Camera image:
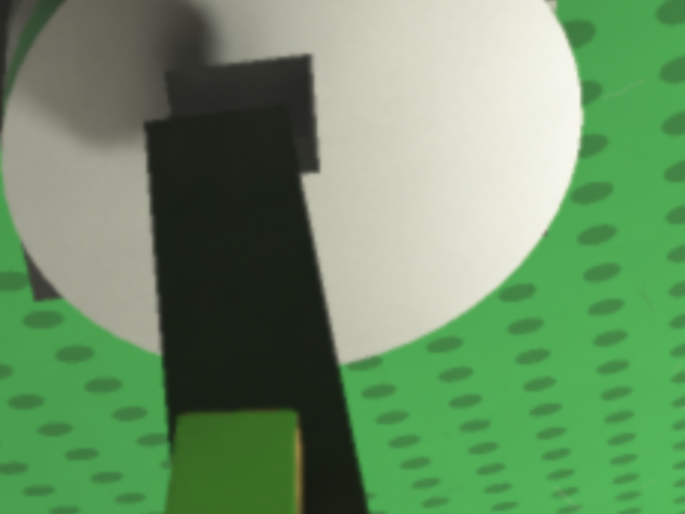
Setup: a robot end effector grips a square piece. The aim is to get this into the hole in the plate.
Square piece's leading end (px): [221, 170]
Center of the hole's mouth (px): [243, 123]
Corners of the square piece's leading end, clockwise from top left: [143, 121], [286, 103], [296, 215], [160, 232]
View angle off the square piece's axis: 37 deg
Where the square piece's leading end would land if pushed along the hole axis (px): [216, 133]
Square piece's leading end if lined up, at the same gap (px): [249, 159]

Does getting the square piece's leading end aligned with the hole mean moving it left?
No

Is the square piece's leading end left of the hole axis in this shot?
Yes

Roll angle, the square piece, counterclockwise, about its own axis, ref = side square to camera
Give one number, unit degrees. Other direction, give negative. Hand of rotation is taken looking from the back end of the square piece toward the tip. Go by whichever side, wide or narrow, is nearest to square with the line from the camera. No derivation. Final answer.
-1

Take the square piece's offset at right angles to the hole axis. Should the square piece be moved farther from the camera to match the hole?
No
